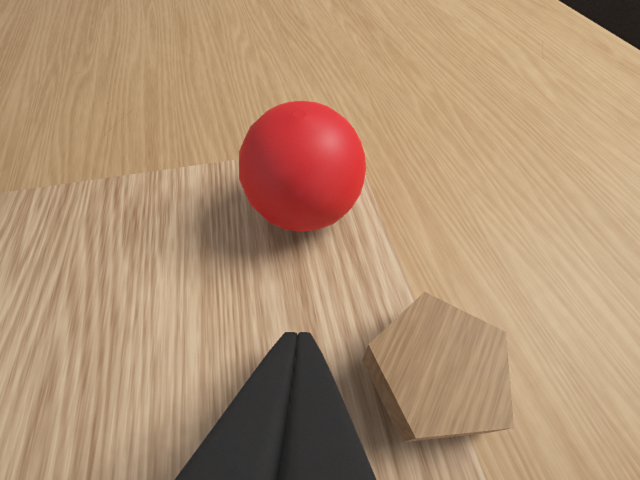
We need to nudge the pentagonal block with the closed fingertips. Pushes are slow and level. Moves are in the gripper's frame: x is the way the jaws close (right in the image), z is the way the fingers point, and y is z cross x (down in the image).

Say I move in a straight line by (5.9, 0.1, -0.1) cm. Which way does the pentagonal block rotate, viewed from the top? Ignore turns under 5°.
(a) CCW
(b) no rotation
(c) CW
c

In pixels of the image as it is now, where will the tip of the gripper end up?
(432, 347)

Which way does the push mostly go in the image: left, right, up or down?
right

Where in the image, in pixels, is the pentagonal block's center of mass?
(435, 368)
